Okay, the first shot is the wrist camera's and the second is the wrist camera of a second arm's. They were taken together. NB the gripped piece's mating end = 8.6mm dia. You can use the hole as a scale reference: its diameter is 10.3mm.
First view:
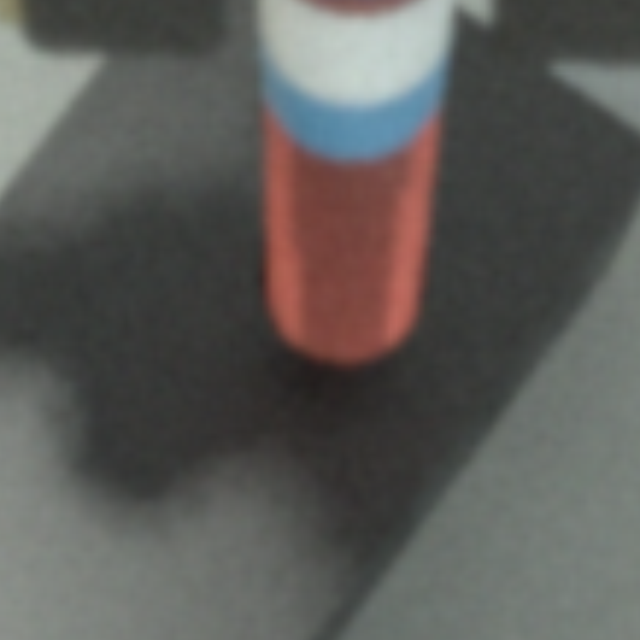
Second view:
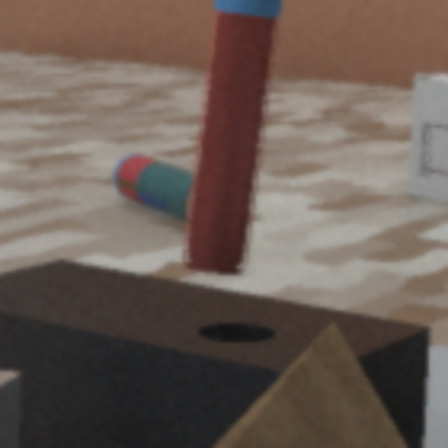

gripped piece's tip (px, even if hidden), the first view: (343, 295)
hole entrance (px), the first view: (342, 274)
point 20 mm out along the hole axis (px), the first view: (358, 187)
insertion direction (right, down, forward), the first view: [0.00, 0.19, 0.98]
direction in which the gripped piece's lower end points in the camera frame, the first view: [0.03, 0.28, 0.96]
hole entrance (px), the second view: (236, 332)
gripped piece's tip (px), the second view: (213, 268)
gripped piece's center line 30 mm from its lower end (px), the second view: (243, 40)
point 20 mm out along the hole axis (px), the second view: (243, 181)
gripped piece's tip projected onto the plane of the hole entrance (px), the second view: (211, 331)
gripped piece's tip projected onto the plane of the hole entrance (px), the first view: (337, 328)
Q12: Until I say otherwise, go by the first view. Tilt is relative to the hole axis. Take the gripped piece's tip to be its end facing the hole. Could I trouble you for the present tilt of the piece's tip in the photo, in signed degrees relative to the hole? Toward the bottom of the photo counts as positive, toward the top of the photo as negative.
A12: +5°
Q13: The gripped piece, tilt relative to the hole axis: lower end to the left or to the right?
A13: right
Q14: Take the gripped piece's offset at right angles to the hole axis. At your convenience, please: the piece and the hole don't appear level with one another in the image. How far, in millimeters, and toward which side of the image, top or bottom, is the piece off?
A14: Toward the bottom, 3.3 mm
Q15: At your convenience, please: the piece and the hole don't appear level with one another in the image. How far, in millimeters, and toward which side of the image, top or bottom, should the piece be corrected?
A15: Toward the top, 3.3 mm
